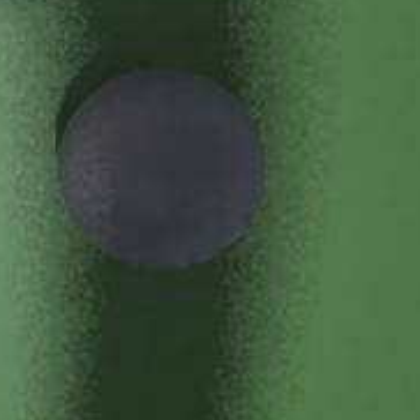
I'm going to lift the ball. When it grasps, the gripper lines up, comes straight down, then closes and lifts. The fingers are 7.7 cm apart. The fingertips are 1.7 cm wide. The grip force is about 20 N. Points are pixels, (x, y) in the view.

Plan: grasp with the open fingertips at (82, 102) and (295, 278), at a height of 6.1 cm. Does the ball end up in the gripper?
No.
